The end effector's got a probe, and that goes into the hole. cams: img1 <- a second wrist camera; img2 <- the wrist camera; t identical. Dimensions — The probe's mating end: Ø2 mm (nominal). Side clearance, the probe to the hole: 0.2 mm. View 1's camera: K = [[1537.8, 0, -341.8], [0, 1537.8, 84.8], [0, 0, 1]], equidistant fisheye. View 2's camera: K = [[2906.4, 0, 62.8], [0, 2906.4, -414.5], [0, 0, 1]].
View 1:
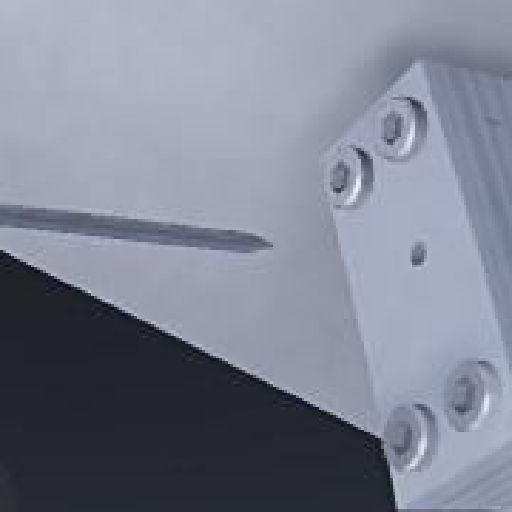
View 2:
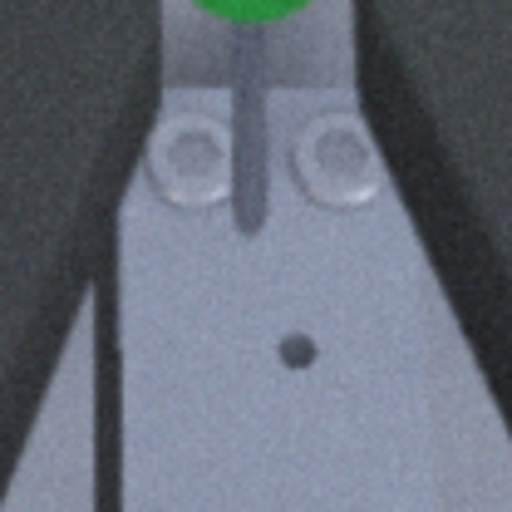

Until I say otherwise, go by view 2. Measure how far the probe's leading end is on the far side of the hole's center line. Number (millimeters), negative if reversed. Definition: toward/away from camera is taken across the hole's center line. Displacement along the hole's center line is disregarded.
0.5
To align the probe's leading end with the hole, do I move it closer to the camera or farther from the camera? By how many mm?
0.5 mm closer
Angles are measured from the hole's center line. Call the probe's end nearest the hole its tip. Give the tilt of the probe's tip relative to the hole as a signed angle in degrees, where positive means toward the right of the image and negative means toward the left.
+2°
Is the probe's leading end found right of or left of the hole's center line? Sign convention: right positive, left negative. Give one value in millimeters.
-3.5
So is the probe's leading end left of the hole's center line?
Yes
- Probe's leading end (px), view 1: [273, 246]
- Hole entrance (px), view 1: [418, 253]
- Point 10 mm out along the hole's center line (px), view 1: [340, 243]
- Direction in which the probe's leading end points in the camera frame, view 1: [0.98, 0.14, 0.18]
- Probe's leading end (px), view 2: [249, 237]
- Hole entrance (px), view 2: [297, 351]
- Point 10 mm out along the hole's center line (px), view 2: [305, 289]
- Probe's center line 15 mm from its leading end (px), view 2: [250, 126]
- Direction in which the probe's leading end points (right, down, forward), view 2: [0.05, 0.58, 0.81]
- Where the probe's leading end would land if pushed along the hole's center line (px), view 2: [241, 336]
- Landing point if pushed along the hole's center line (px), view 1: [395, 262]
